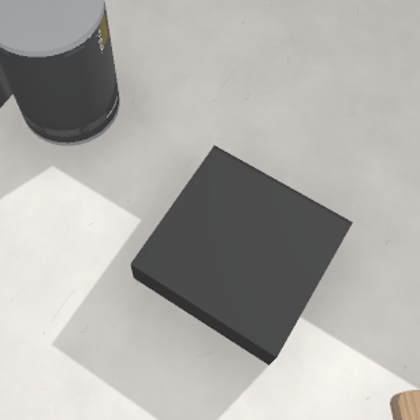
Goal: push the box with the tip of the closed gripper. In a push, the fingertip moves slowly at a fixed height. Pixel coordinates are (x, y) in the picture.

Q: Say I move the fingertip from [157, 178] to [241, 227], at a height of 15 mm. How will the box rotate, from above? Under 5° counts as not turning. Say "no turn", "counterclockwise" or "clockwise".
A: clockwise
